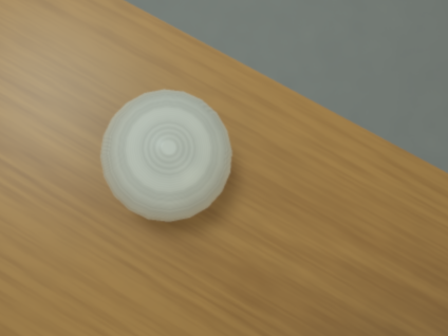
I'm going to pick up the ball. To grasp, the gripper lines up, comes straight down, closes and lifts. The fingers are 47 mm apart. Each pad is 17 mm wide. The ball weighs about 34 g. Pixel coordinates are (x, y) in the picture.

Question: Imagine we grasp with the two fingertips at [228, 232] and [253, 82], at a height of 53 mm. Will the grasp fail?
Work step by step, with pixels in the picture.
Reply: Way in: clear.
Between the pads: nothing. They close 10 mm short of it.
Answer: Yes.
